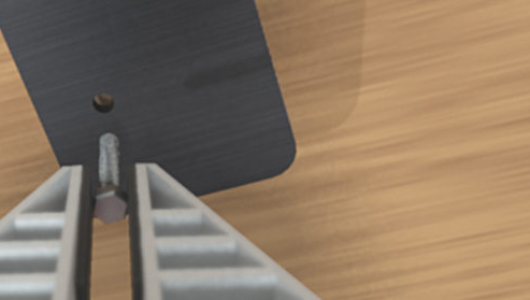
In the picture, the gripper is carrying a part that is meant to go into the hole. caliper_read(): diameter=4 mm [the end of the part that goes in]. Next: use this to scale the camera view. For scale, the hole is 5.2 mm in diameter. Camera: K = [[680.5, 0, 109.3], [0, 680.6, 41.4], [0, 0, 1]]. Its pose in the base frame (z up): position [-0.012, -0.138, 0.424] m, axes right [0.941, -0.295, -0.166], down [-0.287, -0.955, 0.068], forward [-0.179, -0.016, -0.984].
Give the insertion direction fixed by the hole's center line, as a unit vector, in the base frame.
[0.00, 0.33, -0.95]

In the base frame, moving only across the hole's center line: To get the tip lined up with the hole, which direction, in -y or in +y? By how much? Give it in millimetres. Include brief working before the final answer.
Move right ≈ -2.4 mm, along [0.90, -0.42, -0.15]
Move away from the camera ≈ 0.5 mm, along [-0.45, -0.85, -0.29]
y: -2.4 × -0.42 + 0.5 × -0.85 = 0.6 mm
Answer: +y, 0.6 mm

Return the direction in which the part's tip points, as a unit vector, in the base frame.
[-0.08, 0.31, -0.95]

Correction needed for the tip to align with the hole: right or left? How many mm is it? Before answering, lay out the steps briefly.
Tip at [109, 141], hole at [103, 103]
Gap along the axis ≈ 18.0 mm
Pushed straight in, it lands at [113, 102]
Its miss has a component of 10.0 px right
Scale that way ≈ 4.19 px/mm
Offset = 10.0 / 4.19 = 2.4 mm
Answer: left, 2.4 mm

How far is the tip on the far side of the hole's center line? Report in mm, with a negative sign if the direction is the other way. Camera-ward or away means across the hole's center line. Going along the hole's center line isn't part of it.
-0.5

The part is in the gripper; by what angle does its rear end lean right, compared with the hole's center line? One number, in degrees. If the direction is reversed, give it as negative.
4

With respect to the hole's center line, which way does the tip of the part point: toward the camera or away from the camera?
away

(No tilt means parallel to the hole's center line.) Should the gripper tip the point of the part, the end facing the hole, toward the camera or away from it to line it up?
Toward the camera
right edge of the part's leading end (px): [117, 142]
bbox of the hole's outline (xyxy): [92, 93, 114, 113]
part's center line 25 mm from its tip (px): [110, 207]
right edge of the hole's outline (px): [114, 105]
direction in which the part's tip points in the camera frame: [-0.01, -0.33, 0.94]
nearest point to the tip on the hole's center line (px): [97, 142]
